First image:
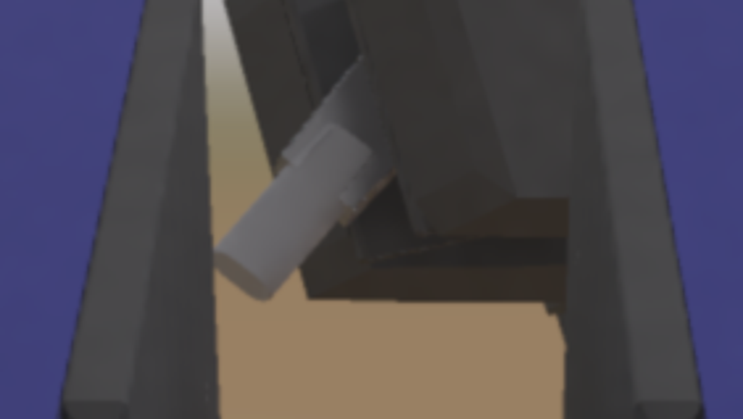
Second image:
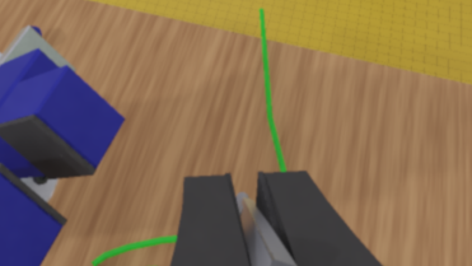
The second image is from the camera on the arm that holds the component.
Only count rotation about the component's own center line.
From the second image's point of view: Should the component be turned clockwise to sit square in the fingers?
no
